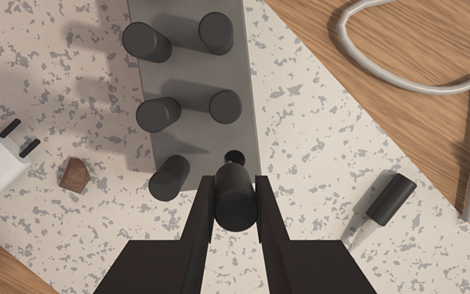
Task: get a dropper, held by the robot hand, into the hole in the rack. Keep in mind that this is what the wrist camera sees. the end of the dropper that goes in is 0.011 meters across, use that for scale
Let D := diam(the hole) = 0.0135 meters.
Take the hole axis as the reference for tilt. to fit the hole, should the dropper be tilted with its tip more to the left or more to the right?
right

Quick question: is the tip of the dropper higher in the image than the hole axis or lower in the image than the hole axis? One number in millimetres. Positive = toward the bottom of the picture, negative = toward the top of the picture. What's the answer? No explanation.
-3

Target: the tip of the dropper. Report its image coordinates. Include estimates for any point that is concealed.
(229,162)

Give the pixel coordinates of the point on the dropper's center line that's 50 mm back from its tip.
(233,191)

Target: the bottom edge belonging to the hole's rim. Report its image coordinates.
(234,171)

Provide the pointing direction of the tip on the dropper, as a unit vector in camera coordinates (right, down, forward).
[-0.05, -0.19, 0.98]

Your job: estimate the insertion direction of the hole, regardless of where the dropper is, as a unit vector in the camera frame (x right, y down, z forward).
[0.00, -0.19, 0.98]

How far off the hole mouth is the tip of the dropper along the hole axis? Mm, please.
Can't tell exactly when looking along the axis: probably 11 to 32 mm. A look from the side would help.
